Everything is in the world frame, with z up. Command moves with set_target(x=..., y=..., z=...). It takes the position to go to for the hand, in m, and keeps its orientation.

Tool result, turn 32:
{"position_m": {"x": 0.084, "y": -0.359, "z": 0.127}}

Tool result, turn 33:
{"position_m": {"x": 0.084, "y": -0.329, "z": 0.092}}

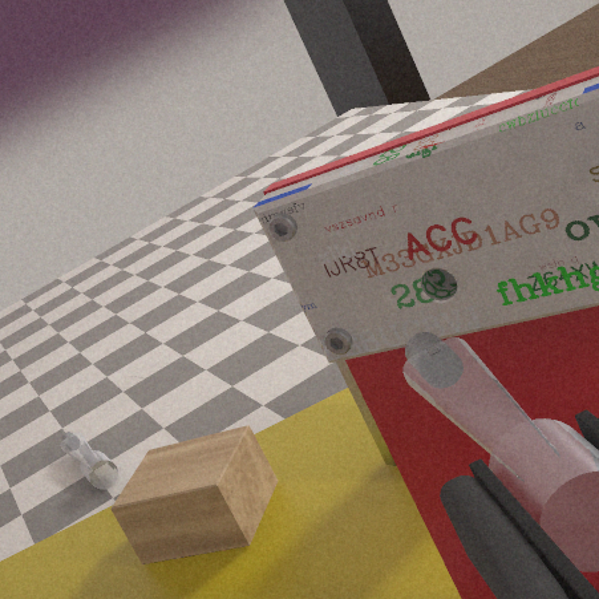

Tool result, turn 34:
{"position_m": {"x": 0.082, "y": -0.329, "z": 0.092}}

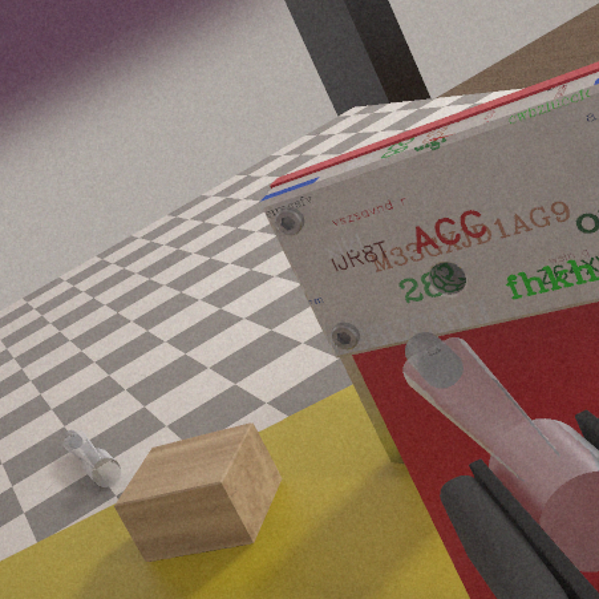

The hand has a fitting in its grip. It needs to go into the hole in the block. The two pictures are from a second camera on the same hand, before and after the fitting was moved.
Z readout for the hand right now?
0.092 m
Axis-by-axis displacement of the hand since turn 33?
{"x": -0.002, "y": 0.000, "z": 0.000}
